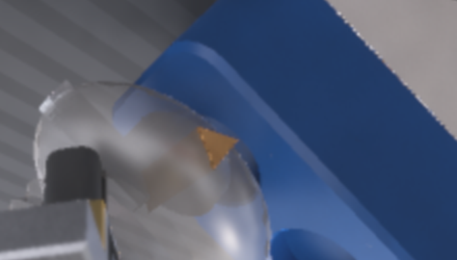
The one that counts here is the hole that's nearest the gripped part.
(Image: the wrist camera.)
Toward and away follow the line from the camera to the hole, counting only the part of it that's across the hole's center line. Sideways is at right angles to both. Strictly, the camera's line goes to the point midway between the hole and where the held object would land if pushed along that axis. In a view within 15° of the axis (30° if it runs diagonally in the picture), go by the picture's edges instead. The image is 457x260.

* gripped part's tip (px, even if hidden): (194, 141)
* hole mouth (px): (209, 161)
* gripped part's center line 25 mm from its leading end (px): (120, 229)
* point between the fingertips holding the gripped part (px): (97, 228)
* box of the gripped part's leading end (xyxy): [162, 110, 228, 170]
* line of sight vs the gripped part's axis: 55 degrees
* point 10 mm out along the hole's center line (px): (181, 192)
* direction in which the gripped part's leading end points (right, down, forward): [0.58, -0.66, 0.48]
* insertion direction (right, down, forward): [0.59, -0.62, 0.52]
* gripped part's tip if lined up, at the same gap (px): (206, 164)
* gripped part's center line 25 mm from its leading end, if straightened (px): (118, 223)
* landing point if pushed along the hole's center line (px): (197, 138)

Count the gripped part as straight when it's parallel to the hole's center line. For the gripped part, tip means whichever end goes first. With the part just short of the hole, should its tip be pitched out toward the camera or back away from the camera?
Back away from the camera

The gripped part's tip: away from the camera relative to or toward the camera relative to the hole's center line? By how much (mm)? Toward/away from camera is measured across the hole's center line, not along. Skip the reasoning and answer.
toward, 2.9 mm

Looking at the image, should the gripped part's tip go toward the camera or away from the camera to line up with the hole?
away

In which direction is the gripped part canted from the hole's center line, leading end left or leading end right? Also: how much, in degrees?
left, 2 degrees
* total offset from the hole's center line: 5.5 mm
